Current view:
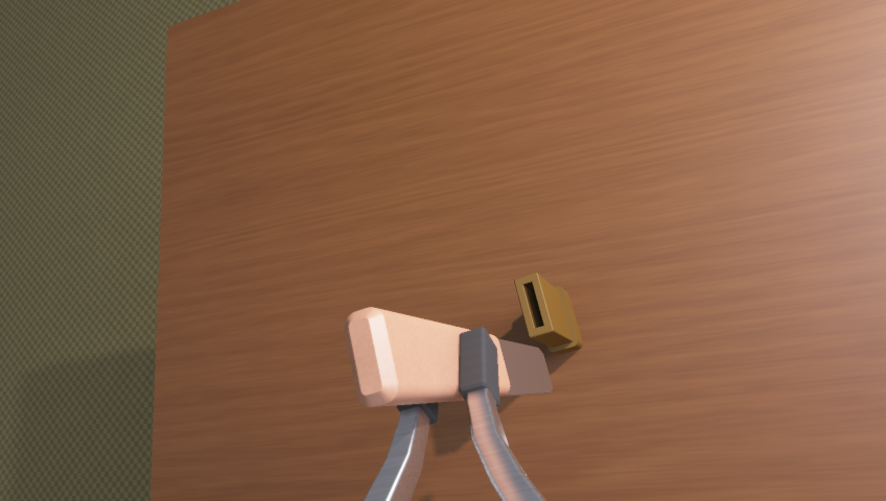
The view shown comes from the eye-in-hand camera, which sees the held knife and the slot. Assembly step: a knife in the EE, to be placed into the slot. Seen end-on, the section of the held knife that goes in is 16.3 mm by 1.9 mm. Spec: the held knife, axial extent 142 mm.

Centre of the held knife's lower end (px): [546, 370]

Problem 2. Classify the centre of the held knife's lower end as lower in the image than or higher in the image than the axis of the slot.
Lower

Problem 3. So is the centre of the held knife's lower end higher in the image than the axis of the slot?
No
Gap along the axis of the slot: 9 mm
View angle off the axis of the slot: 16 degrees

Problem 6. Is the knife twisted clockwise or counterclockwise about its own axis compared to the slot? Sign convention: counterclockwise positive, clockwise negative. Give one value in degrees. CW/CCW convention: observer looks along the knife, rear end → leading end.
0
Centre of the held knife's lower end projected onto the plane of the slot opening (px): [551, 372]
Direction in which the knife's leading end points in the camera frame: [0.36, 0.19, 0.91]
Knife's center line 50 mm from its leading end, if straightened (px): [510, 360]
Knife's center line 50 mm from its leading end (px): [510, 367]
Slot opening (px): [533, 304]

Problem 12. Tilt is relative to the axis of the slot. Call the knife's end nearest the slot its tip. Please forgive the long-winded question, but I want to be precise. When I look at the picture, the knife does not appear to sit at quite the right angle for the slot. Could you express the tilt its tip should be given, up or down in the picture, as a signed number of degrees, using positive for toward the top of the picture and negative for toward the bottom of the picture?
-2°
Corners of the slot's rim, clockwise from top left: [522, 284], [531, 281], [543, 325], [534, 328]

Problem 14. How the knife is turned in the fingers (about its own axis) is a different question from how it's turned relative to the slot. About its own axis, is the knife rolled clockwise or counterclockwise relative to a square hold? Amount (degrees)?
0 degrees
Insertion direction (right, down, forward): [0.36, 0.23, 0.90]
